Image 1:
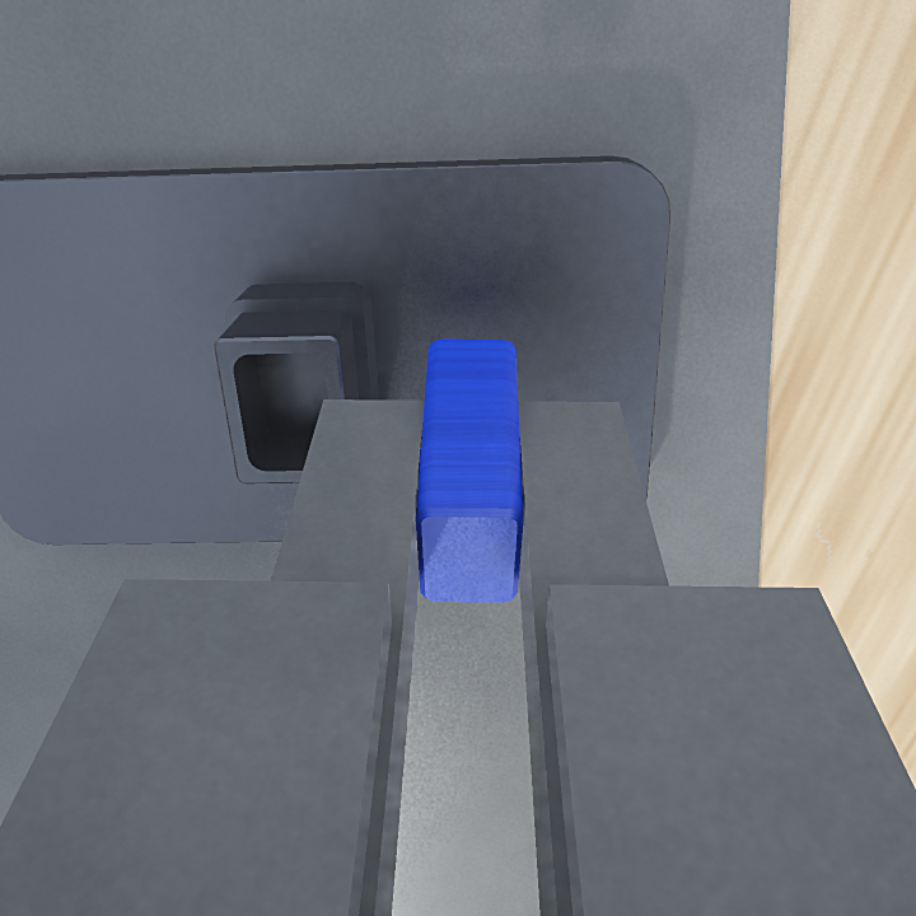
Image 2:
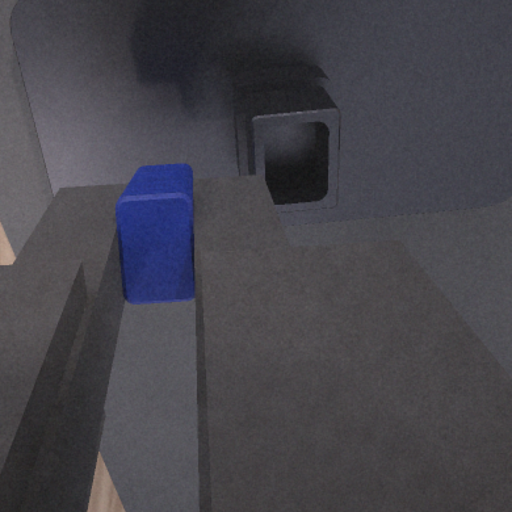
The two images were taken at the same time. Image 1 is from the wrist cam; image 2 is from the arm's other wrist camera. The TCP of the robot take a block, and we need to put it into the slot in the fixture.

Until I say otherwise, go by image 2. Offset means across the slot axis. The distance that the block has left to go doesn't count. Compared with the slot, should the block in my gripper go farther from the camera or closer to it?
It should go closer to the camera.
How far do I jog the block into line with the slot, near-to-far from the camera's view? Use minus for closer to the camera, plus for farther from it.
-2.7 mm
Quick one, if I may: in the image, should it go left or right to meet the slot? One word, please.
right
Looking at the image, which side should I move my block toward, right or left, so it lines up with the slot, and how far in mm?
Right, 28.1 mm
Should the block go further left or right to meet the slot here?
right
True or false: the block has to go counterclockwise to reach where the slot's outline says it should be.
True.
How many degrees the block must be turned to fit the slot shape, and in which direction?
2° counterclockwise
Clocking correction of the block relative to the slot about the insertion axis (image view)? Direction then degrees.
CCW 2 deg
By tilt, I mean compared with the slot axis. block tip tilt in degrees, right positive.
-2
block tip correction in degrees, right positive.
2
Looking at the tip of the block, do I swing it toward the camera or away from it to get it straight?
Toward
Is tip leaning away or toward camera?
away
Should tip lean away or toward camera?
toward
